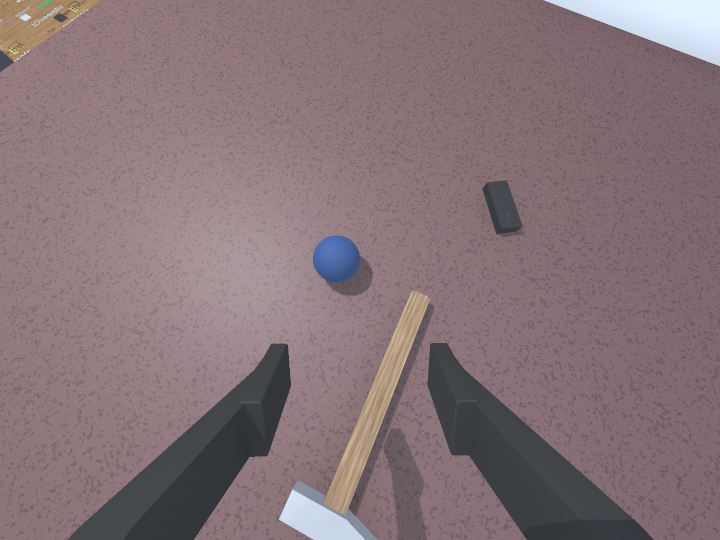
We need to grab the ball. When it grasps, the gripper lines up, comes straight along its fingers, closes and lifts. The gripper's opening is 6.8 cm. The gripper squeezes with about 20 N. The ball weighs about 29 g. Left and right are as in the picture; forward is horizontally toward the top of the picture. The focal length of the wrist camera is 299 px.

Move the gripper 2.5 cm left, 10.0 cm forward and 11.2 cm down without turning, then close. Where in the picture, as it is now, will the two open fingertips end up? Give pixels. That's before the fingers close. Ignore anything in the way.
(297, 257) and (368, 257)

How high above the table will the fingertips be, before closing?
2.6 cm

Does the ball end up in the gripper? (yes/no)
yes

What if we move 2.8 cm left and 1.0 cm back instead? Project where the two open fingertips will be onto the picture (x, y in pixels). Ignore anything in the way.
(230, 388) and (372, 387)

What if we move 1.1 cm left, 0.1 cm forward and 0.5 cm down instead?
(270, 362) and (404, 362)
